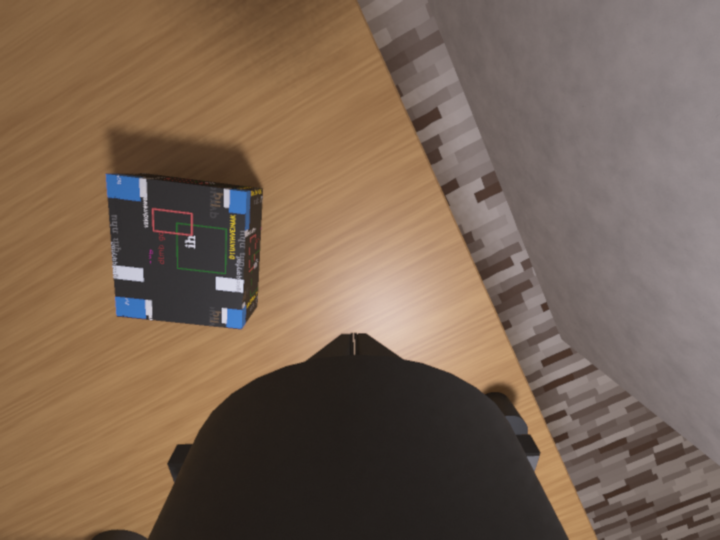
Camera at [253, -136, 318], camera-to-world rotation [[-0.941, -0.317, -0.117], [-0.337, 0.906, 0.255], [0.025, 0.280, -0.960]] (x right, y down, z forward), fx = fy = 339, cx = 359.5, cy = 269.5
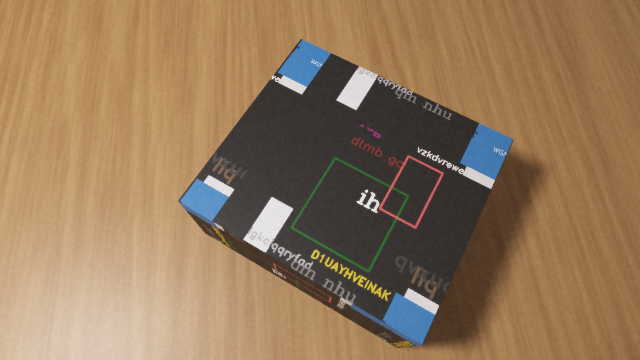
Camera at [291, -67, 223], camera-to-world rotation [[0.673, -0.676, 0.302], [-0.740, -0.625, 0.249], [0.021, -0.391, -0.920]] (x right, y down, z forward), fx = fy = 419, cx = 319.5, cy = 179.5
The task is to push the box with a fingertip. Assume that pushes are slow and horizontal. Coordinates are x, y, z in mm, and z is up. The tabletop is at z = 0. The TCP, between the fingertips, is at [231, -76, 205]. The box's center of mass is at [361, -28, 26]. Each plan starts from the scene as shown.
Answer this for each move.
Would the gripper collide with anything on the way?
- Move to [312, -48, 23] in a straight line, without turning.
Yes.
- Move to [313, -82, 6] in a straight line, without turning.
Yes.
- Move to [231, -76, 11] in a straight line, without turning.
No.
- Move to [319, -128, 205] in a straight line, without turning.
No.
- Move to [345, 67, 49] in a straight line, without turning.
No.
